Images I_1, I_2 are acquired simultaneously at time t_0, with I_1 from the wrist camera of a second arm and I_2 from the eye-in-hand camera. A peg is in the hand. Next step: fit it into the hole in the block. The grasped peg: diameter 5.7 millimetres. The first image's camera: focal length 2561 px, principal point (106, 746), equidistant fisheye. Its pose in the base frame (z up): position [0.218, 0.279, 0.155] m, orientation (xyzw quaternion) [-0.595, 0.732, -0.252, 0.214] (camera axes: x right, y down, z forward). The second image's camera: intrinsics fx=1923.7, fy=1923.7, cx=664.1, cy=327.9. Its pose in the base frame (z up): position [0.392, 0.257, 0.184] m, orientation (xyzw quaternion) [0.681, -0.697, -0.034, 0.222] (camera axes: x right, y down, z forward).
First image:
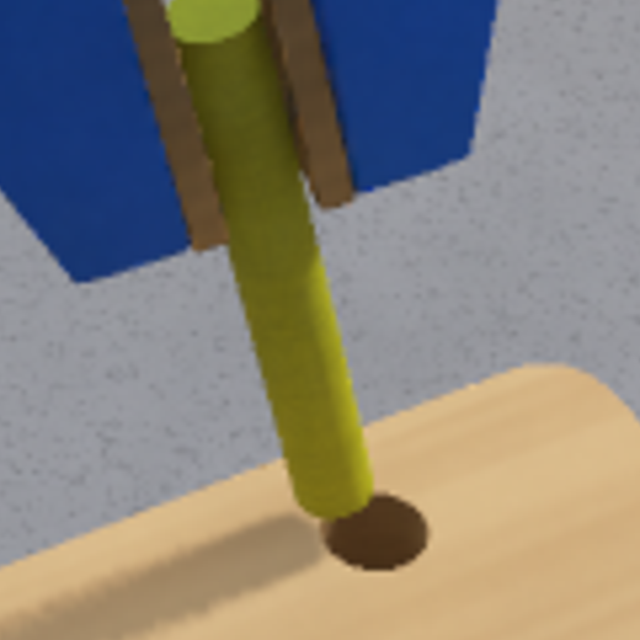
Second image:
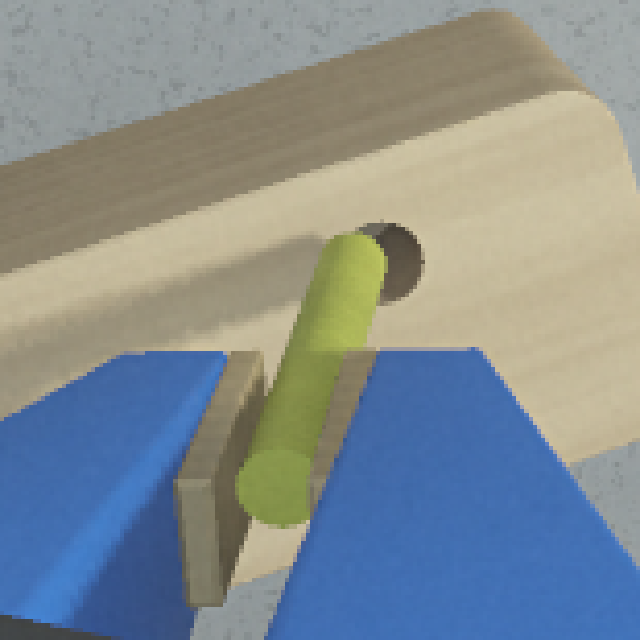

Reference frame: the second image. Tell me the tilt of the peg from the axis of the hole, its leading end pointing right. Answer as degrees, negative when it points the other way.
12

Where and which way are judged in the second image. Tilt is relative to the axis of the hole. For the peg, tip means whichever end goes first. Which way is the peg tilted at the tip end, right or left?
Right

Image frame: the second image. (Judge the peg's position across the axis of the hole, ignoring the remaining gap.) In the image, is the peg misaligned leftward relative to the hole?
Yes

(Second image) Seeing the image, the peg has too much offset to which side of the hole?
The left

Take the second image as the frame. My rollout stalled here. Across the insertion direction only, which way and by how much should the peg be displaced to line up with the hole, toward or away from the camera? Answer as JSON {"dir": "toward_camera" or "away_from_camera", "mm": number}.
{"dir": "away_from_camera", "mm": 2}

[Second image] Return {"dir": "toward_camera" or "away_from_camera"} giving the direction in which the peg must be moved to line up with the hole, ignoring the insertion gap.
{"dir": "away_from_camera"}
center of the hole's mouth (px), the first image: (374, 531)
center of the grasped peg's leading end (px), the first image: (334, 487)
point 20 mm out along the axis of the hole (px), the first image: (393, 321)
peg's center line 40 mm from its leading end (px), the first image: (222, 54)
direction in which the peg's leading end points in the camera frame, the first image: [0.23, 0.56, 0.79]
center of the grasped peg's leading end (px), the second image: (352, 263)
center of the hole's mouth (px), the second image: (380, 263)
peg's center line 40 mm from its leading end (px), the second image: (287, 466)
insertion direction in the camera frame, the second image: [-0.26, -0.35, 0.90]
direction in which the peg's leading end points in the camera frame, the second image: [-0.04, -0.37, 0.93]
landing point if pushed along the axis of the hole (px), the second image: (347, 250)
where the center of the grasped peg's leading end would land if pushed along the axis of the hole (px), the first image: (331, 523)
